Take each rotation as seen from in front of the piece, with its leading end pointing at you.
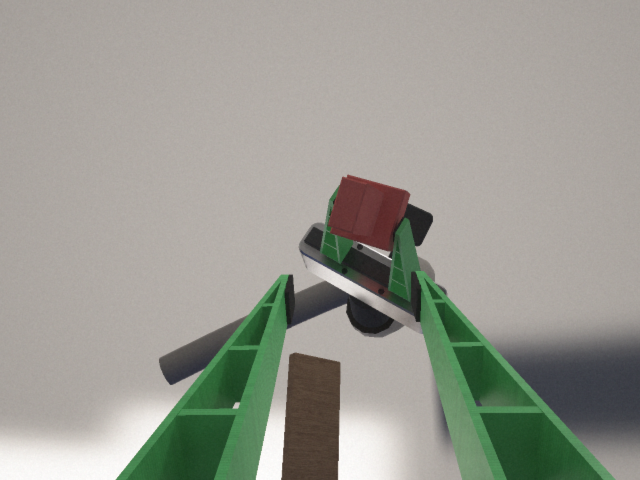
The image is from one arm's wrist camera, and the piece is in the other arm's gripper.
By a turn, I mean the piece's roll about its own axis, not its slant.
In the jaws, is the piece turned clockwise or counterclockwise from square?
Counterclockwise
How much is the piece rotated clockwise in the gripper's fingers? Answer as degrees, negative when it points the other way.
-10.0
